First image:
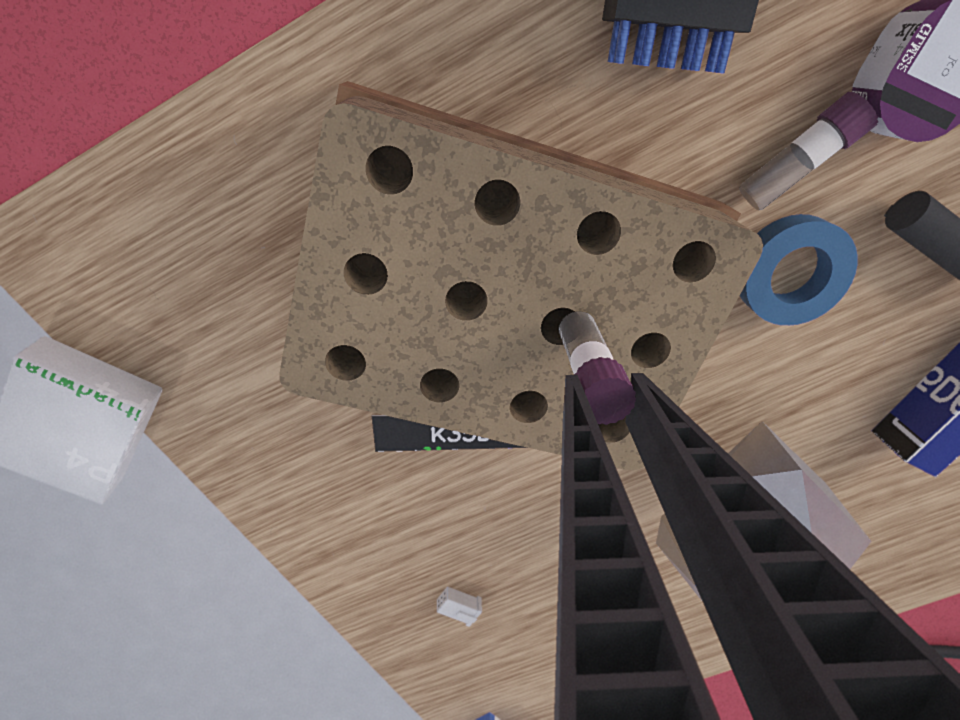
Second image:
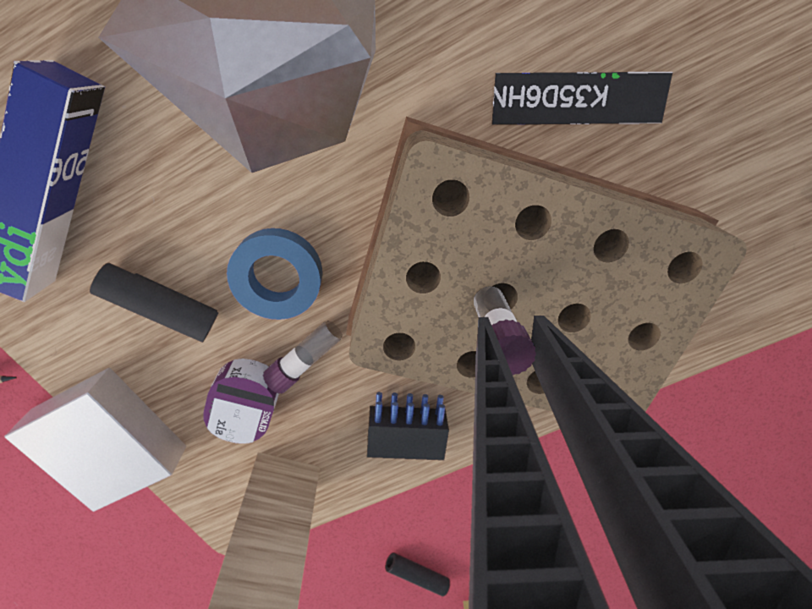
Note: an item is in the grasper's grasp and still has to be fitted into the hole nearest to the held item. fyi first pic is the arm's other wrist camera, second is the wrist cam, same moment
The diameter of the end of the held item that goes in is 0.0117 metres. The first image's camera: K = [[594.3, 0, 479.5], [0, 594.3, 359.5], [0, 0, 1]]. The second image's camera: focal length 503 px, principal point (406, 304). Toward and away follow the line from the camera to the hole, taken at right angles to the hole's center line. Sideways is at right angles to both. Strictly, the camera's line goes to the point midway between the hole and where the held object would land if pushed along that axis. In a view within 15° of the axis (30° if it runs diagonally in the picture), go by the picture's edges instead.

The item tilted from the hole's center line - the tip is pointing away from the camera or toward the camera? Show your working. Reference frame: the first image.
If it were straight, the item would be seen about 27° from end-on
It's seen about 29° from end-on
Its tail end leans 29 - 27 = 2° away from the camera, so its tip points toward the camera
So: Toward
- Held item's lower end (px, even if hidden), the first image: (576, 326)
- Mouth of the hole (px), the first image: (561, 326)
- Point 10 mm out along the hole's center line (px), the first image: (566, 340)
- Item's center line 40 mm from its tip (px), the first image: (605, 395)
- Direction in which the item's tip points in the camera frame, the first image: [-0.05, -0.50, 0.86]
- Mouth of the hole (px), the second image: (500, 298)
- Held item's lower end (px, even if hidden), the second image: (488, 299)
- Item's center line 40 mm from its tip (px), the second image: (510, 351)
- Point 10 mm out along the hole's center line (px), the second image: (506, 310)
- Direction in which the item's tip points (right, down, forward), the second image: [-0.03, -0.42, 0.91]
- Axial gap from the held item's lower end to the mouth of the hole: 0.3 mm
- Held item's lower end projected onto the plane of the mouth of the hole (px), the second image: (488, 298)
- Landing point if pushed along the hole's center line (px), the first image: (576, 326)

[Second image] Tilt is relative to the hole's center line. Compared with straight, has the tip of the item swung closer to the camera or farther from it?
farther

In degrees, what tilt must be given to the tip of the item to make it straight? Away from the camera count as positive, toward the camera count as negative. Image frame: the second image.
-2°
